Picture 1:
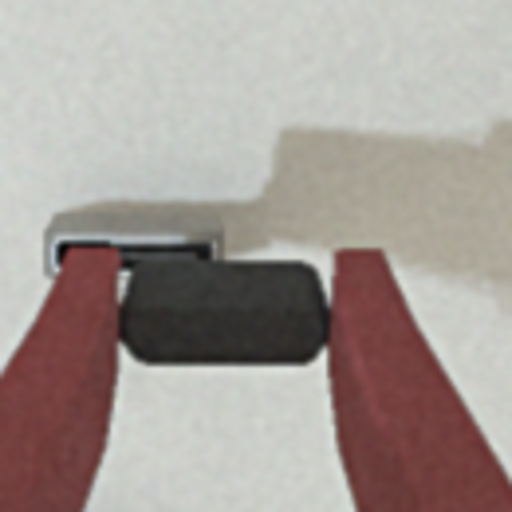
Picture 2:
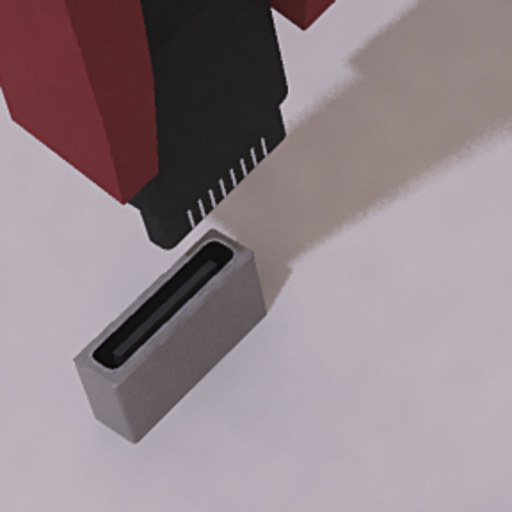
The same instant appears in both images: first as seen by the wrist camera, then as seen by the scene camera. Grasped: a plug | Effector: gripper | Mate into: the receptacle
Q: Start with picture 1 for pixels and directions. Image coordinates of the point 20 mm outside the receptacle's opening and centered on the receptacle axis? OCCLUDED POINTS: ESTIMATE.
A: (129, 287)

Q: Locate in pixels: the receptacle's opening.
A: (134, 256)

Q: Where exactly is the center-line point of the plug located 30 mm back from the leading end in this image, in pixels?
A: (224, 330)

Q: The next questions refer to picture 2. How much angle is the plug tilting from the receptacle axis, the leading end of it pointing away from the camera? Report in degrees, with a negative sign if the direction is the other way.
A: 1.4

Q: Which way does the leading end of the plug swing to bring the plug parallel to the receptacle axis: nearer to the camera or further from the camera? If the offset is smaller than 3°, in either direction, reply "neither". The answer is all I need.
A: neither

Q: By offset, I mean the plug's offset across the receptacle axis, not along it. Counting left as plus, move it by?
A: 11.6 mm

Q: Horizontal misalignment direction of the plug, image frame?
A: right

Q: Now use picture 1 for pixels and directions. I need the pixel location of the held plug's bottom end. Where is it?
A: (224, 274)

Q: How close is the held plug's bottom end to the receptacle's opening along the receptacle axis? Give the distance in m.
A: 0.0114 m

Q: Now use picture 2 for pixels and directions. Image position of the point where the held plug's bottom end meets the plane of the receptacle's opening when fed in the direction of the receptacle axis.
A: (231, 240)

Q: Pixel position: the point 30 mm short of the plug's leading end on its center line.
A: (174, 27)

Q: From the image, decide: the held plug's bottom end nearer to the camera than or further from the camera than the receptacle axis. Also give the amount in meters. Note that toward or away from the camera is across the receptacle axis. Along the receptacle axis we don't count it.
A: Further, 0.0085 m

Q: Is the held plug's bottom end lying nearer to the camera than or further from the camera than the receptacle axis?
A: Further

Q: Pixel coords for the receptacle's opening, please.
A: (164, 304)

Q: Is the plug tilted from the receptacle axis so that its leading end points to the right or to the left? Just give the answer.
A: Right

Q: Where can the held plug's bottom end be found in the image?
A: (218, 186)

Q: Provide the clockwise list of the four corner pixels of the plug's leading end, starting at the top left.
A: (145, 239), (266, 121), (289, 134), (169, 254)

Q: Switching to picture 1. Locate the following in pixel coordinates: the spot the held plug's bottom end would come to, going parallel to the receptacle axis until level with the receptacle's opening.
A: (222, 257)

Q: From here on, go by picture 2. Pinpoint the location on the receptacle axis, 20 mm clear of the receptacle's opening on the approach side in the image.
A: (136, 208)
